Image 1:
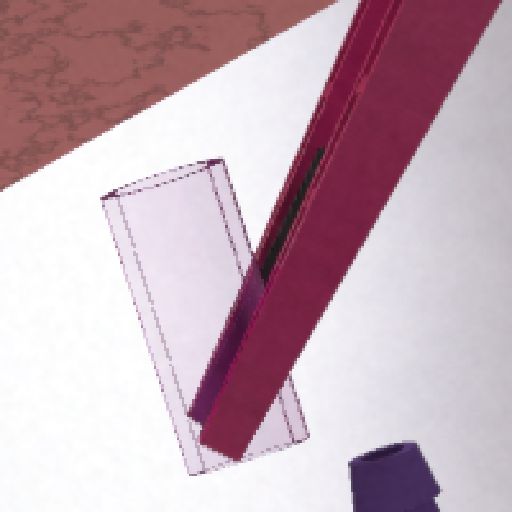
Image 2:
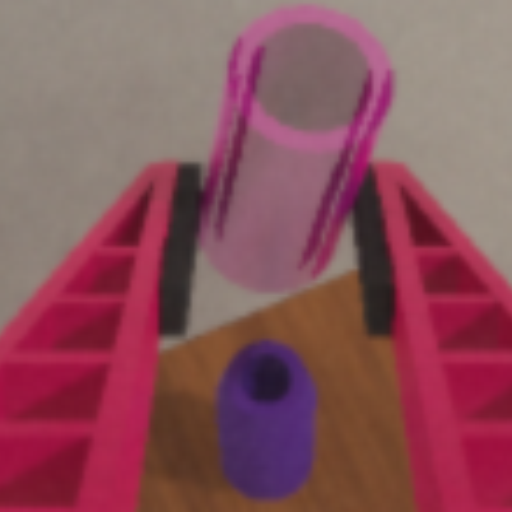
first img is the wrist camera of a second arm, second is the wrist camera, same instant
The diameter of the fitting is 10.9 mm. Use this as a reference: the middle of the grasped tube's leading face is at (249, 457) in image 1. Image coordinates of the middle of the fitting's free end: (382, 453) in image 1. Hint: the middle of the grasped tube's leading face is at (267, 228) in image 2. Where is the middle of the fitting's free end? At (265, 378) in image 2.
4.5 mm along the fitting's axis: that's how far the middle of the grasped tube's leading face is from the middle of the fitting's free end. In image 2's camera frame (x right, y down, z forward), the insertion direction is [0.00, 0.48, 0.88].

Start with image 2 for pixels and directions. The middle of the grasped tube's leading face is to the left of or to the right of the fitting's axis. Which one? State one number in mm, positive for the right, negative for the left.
+0.4

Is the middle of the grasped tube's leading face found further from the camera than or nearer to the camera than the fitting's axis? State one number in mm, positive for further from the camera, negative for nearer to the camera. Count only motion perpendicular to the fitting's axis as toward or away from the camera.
+15.3

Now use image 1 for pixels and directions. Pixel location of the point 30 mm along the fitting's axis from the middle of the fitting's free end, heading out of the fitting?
(309, 206)

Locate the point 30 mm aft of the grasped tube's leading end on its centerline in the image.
(171, 210)

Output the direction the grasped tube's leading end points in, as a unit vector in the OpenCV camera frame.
[0.30, 0.94, 0.17]

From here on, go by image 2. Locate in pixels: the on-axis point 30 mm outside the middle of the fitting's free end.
(264, 265)

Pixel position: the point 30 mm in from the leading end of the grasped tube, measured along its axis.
(305, 96)

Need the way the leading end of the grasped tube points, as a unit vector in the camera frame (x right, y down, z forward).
[-0.12, 0.47, 0.88]

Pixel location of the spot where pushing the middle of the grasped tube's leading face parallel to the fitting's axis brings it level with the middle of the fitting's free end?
(268, 245)

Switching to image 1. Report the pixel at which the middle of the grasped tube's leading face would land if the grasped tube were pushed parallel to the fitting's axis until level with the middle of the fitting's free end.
(260, 492)

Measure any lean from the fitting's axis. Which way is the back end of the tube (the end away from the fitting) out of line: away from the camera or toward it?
Away from the camera
